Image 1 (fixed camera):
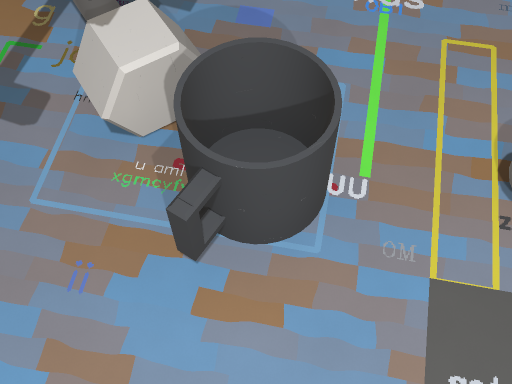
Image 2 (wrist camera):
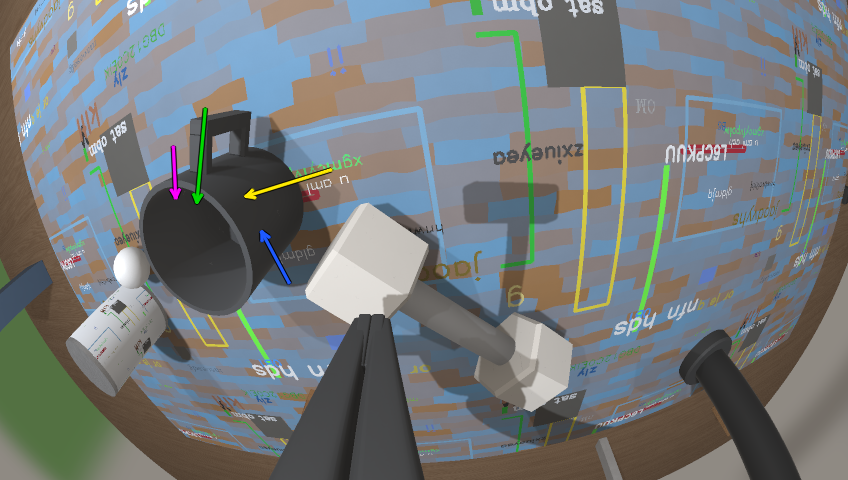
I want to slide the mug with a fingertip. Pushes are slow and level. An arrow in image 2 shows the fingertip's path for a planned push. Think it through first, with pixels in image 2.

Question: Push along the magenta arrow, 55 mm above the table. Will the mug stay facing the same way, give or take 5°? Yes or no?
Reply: Center of mass: (229, 211)
Path: (173, 146) to (175, 197)
Looking along the push, its line passes 28 mm right of the center of mass.
Pushing on the right turns it counterclockwise.
Answer: No
